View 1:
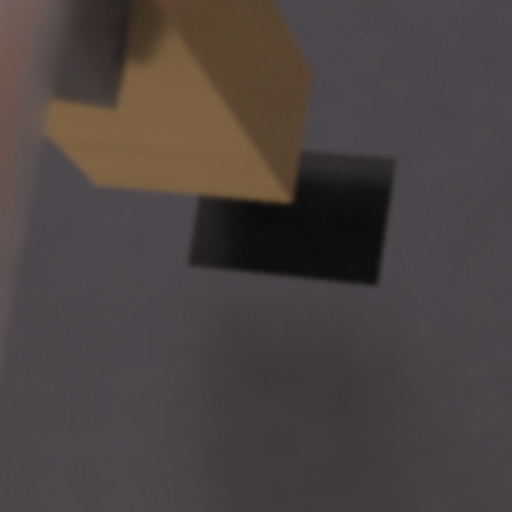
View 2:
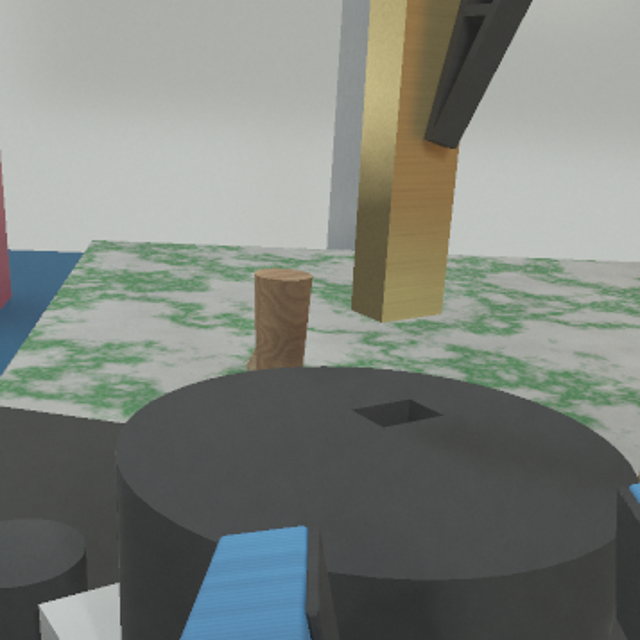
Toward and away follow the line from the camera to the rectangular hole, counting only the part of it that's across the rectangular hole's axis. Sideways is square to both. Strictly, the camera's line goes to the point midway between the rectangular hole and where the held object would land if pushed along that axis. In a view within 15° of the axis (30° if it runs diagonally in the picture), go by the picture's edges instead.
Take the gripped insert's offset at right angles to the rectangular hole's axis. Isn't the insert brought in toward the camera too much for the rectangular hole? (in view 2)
Yes
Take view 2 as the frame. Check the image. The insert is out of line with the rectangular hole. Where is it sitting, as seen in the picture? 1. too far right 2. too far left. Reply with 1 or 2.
2
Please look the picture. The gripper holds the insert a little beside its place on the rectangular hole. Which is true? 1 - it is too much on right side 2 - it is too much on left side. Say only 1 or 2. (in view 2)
2
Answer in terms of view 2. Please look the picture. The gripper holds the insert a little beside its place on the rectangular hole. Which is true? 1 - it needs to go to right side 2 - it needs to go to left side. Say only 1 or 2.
1
